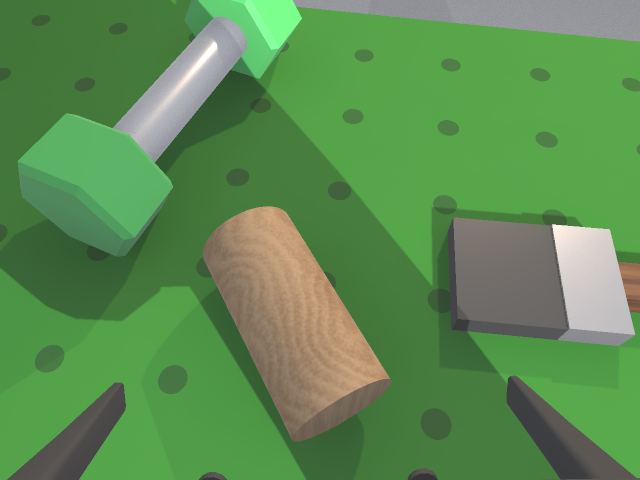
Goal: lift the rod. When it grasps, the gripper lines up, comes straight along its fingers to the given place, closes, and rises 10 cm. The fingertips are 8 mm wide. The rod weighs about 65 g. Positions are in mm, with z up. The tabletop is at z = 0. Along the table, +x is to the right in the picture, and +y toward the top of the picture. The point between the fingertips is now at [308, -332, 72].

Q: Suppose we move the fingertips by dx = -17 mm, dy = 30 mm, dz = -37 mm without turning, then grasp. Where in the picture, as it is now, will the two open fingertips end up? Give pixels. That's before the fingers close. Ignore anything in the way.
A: [128, 336] and [410, 332]

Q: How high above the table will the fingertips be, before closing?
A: 35 mm

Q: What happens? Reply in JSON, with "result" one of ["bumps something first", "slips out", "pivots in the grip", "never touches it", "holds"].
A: {"result": "slips out"}
